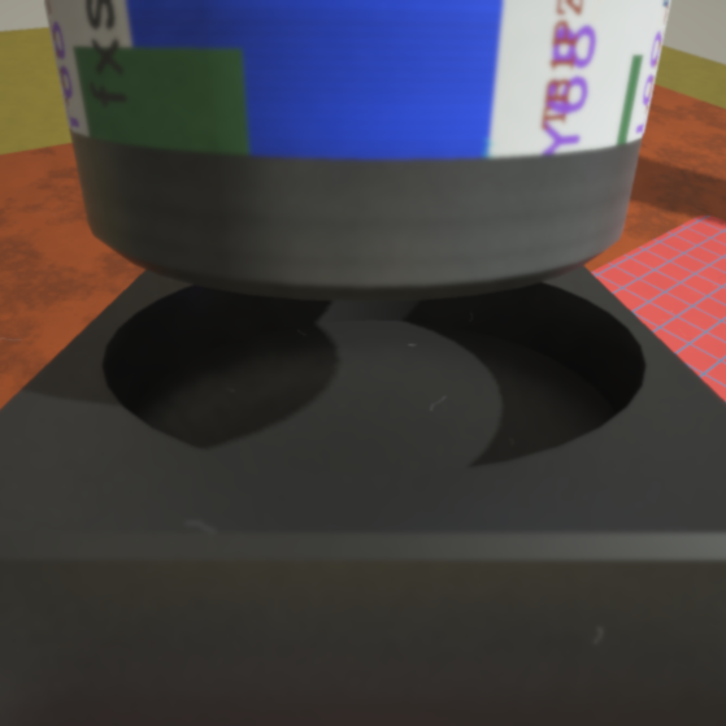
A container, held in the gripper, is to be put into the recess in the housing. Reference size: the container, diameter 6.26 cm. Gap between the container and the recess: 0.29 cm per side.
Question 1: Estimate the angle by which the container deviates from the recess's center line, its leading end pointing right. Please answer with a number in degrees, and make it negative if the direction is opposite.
-1

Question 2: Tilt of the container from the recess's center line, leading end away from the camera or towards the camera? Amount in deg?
0°

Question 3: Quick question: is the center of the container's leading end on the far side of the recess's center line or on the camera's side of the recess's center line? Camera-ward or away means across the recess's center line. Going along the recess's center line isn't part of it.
Far side

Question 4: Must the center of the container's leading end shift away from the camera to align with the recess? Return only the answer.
No
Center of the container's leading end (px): (357,221)
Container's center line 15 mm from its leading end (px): (358,89)
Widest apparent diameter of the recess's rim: 543 px
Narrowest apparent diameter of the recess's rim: 215 px
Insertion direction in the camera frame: [0.00, 0.88, 0.47]
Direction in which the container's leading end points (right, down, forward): [-0.01, 0.88, 0.48]
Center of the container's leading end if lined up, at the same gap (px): (373,224)
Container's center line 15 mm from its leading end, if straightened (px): (356,89)
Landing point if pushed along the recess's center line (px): (358,323)
